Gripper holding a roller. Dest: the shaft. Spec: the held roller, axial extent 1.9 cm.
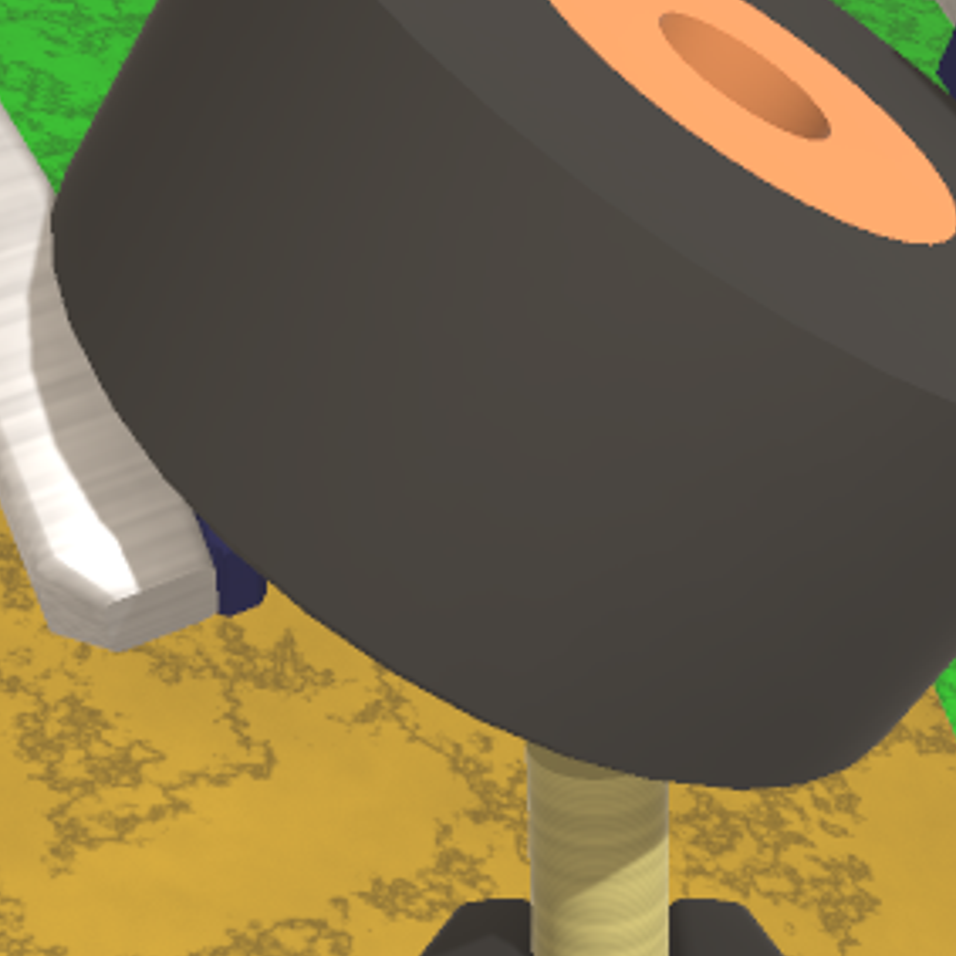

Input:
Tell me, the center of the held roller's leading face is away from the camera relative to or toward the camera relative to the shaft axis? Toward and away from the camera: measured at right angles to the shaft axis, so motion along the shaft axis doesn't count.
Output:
Toward
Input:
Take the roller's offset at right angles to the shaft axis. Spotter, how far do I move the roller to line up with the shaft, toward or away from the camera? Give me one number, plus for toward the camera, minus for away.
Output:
-1.4 mm
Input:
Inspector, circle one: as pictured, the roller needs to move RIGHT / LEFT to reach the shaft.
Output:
Right
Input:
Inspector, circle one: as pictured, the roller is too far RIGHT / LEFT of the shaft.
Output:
Left
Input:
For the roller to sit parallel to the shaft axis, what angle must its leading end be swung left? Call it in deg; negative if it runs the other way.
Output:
-33
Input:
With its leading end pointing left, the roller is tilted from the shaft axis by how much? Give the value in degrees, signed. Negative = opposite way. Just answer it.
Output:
+33
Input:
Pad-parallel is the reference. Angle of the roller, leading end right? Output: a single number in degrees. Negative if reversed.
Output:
-35
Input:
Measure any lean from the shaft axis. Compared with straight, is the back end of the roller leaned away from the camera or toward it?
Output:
Toward the camera
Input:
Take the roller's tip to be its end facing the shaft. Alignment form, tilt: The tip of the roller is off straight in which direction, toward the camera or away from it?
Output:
The tip is off straight by 9° away from the camera.
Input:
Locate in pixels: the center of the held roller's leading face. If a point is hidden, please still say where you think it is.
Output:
(501, 422)
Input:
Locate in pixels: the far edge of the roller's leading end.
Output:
(533, 229)
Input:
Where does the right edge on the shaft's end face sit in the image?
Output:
(668, 737)
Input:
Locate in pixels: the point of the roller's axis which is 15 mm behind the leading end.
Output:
(690, 154)
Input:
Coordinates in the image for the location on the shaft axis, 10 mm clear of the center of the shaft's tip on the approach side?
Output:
(593, 553)
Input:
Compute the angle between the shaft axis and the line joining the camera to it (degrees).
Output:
58 degrees
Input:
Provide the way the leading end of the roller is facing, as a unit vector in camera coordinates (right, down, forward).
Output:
[-0.53, 0.74, 0.42]
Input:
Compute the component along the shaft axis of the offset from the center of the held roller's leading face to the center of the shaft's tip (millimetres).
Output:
17.3 mm
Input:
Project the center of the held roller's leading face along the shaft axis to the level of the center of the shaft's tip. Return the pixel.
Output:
(514, 759)
